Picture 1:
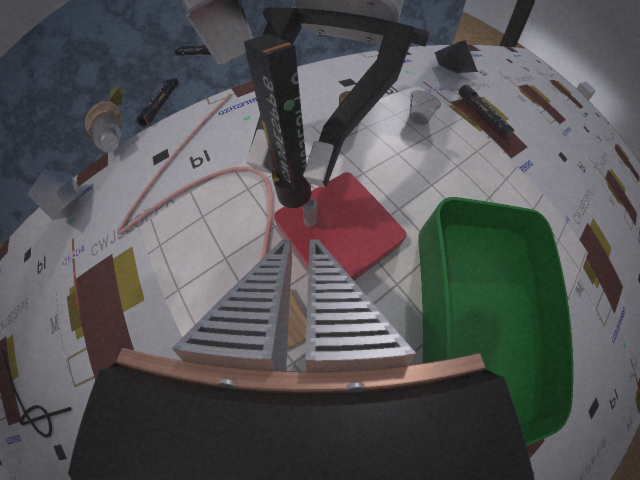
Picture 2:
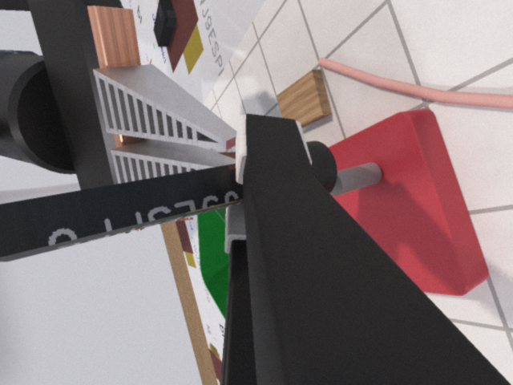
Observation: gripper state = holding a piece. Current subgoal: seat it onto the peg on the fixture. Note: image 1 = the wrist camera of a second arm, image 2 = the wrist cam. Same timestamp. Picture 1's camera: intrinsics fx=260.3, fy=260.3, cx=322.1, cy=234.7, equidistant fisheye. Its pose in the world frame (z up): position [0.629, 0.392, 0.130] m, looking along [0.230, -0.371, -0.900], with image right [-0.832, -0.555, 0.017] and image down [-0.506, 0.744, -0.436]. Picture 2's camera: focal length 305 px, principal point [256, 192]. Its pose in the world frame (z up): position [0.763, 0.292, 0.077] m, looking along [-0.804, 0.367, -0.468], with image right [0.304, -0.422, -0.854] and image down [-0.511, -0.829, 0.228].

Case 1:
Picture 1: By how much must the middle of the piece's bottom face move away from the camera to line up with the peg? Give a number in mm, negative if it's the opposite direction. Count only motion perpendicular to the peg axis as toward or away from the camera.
-1.4
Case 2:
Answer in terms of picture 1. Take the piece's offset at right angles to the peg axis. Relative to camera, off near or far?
Far
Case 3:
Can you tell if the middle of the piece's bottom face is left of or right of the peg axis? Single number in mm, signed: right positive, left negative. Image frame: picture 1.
-8.4
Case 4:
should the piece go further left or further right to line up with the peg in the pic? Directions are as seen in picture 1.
further right
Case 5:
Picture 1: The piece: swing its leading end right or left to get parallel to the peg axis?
Left
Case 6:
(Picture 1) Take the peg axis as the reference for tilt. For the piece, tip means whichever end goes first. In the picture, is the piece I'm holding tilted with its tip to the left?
No
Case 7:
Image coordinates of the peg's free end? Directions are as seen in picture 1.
[309, 202]
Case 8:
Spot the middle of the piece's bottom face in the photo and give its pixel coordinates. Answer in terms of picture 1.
[294, 194]
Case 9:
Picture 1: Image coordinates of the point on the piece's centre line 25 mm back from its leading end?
[288, 165]
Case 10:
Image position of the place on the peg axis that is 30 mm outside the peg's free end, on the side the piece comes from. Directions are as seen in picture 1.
[308, 169]
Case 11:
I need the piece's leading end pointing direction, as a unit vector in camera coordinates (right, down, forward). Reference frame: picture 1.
[0.02, 0.45, 0.89]
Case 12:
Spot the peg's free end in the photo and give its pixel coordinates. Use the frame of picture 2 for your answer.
[330, 185]
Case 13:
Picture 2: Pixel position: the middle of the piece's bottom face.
[316, 168]
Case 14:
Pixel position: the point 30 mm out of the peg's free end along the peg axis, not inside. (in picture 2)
[262, 205]
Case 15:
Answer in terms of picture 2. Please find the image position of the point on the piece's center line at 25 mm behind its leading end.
[255, 182]
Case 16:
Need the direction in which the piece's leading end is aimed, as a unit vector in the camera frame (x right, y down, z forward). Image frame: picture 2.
[0.85, -0.20, 0.49]
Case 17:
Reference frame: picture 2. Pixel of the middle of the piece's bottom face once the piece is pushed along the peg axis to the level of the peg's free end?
[333, 164]
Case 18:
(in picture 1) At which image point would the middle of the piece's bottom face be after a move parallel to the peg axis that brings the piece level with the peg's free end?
[295, 201]
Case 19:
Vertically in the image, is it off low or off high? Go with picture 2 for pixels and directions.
High
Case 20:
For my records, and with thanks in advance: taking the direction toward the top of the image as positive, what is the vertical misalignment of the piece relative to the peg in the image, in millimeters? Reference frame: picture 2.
+7.0 mm
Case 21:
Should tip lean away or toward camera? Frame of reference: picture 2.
toward
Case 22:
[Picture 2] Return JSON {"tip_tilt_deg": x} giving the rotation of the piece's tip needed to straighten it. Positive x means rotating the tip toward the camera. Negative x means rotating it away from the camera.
{"tip_tilt_deg": 2}
